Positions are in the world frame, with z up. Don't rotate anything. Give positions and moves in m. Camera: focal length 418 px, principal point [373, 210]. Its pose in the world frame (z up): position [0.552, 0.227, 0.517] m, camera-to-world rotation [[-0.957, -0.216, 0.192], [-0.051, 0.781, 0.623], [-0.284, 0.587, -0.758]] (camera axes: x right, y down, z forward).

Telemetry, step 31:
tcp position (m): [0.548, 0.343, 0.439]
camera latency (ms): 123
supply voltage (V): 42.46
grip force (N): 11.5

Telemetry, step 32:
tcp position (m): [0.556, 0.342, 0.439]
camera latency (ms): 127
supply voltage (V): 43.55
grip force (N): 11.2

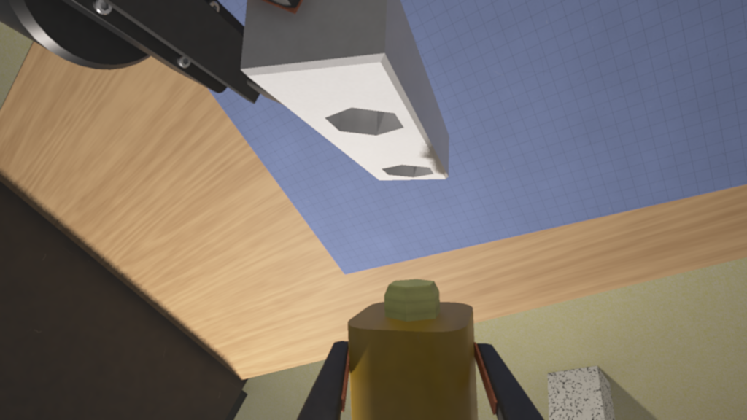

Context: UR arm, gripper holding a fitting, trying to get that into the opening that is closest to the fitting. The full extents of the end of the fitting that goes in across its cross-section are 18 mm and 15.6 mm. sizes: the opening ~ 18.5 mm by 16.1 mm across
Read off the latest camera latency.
127 ms
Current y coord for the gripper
0.342 m
